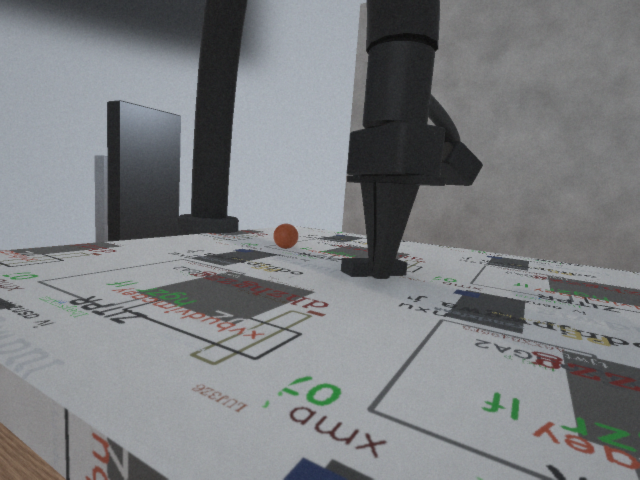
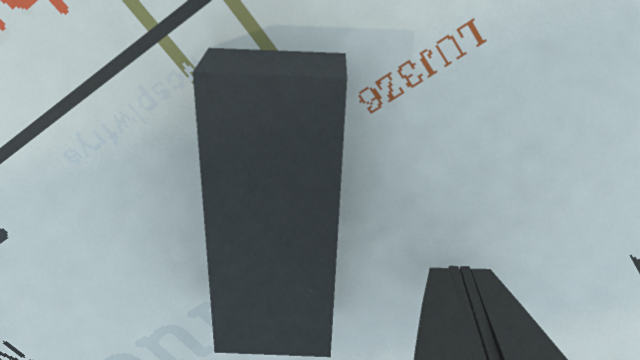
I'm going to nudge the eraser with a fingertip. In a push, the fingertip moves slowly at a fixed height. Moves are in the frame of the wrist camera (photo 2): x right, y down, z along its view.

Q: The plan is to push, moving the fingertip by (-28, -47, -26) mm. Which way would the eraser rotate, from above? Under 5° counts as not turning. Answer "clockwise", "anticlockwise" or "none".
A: anticlockwise
